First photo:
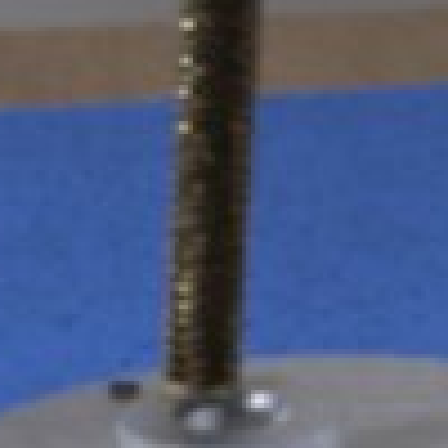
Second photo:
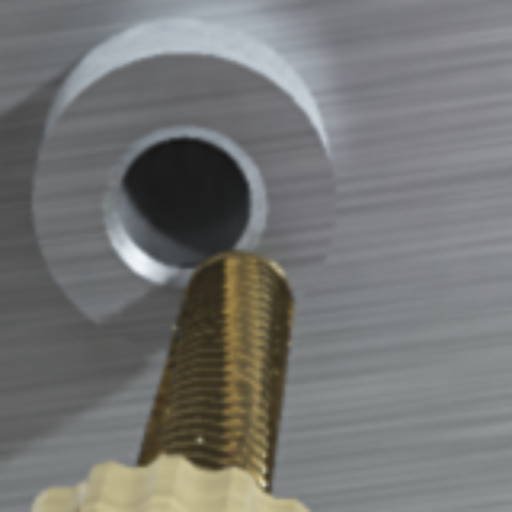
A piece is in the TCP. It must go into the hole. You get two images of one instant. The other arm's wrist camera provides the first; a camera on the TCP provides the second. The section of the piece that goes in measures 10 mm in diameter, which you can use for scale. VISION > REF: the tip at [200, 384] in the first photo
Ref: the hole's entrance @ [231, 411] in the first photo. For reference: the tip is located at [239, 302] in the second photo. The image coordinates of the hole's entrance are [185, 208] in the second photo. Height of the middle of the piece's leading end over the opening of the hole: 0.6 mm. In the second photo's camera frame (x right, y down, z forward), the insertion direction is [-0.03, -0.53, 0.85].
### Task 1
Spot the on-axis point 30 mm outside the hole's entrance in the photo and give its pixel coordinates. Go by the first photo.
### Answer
[219, 156]
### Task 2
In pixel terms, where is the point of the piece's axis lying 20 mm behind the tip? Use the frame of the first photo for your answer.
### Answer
[209, 221]
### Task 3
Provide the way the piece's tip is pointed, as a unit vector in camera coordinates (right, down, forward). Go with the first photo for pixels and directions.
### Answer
[-0.08, 0.94, 0.34]
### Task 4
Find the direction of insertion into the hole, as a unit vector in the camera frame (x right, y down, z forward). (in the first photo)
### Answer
[0.02, 0.94, 0.33]
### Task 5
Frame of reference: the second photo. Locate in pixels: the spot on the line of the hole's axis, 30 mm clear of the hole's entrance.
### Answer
[186, 340]
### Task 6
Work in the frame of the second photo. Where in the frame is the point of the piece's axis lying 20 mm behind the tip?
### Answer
[221, 392]
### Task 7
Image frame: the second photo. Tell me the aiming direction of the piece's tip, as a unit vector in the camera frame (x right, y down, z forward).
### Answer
[0.07, -0.53, 0.85]
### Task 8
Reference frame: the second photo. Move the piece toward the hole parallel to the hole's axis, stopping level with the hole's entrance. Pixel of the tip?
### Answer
[239, 299]
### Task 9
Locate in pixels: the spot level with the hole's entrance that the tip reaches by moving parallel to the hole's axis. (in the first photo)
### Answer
[201, 389]
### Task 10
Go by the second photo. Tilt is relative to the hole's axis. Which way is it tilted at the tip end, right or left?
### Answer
right
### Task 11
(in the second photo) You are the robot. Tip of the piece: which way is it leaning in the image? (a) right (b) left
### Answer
a
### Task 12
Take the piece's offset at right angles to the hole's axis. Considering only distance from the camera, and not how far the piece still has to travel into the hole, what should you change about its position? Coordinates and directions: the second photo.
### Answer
Move it closer to the camera
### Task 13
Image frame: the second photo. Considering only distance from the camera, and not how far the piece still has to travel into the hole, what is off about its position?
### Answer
It is too far from the camera
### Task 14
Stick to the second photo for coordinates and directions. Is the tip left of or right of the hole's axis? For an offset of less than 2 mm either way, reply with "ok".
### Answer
Right
